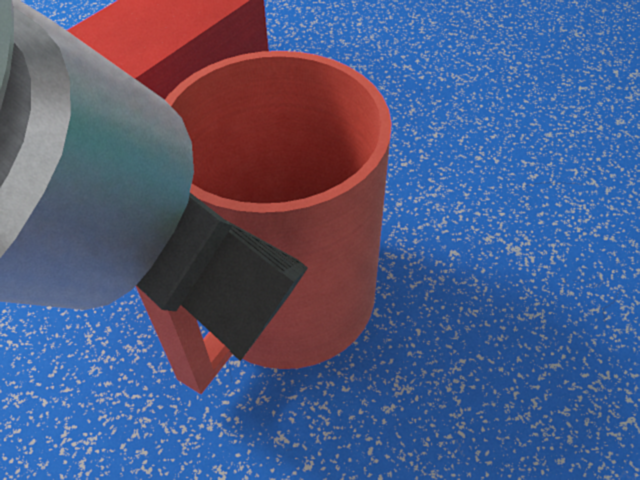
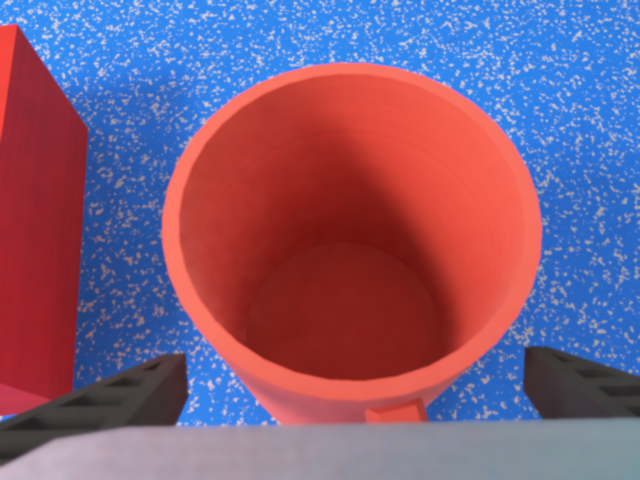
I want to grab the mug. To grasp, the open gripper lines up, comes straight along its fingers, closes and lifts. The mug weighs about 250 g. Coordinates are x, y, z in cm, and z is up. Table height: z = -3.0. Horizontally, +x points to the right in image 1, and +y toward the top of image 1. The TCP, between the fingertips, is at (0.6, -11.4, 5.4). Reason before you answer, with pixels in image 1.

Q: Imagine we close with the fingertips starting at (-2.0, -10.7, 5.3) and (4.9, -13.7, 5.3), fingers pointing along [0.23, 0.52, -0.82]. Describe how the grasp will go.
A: Open fingertips: (139, 197) and (336, 266)
Their height above the table: 8.3 cm
Way in: clear.
The fingers overlap it by 1.8 cm from their tips.
Width at the pads: 4.7 cm
Once gripped, the pads press on it head-on.
Weight: about 250 g
Center of mass: (274, 240)
The pads can hold that.
Answer: It's held firmly, and lifts cleanly.
